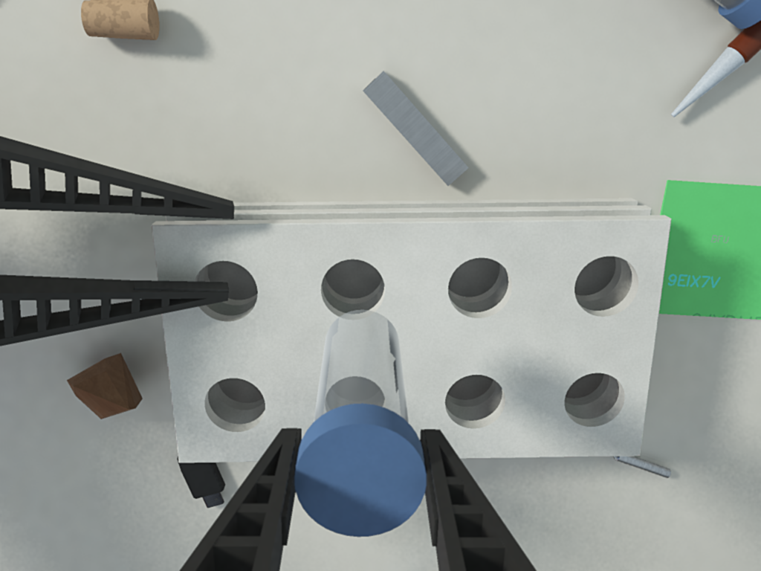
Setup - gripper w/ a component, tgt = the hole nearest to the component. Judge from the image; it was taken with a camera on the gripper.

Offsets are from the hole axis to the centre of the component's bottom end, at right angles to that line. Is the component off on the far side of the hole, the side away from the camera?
Yes
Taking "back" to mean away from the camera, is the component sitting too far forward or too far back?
too far back
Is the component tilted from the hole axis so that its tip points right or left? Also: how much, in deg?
0°
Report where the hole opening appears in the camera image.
[352, 290]
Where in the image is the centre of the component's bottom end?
[362, 343]
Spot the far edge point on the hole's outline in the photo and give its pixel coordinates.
[352, 319]
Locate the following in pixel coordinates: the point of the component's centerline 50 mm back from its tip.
[361, 433]
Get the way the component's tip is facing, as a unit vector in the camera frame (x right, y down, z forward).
[-0.01, -0.32, 0.95]
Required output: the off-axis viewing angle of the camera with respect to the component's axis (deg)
23°
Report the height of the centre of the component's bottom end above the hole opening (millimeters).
40.8 mm
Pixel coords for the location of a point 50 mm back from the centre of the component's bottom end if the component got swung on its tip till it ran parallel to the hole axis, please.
[361, 433]
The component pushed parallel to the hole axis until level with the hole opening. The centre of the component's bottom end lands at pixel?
[362, 296]
